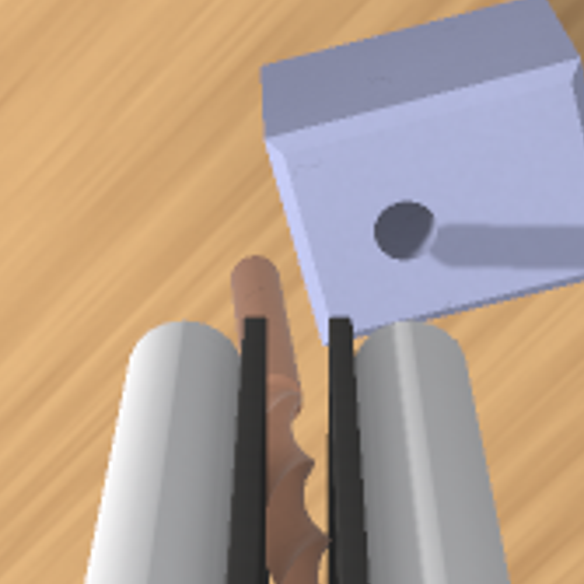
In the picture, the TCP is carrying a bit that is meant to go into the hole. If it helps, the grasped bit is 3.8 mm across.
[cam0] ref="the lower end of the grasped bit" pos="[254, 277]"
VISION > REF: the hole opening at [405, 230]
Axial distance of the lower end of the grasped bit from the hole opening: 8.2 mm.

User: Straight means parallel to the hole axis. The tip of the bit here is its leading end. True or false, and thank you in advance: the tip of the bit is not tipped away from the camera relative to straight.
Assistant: False
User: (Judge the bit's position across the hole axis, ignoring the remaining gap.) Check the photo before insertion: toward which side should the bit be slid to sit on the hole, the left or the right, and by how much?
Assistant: The right, 12.6 mm
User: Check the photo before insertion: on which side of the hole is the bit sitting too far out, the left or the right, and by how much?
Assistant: The left, 12.6 mm
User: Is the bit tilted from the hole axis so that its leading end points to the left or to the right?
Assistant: Left
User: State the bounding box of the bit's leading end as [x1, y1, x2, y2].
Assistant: [230, 254, 279, 300]
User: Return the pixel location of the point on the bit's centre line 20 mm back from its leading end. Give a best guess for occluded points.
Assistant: [271, 380]
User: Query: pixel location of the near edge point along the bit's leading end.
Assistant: [251, 254]
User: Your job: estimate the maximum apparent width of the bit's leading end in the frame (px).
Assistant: 49
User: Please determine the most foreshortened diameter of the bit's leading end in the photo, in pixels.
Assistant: 46
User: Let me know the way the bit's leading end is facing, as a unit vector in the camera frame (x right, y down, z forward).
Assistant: [-0.08, -0.25, 0.97]
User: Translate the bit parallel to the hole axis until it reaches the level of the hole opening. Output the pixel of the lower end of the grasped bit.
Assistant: [253, 235]
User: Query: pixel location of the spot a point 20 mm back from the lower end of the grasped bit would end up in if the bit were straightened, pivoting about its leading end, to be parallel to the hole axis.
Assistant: [258, 399]
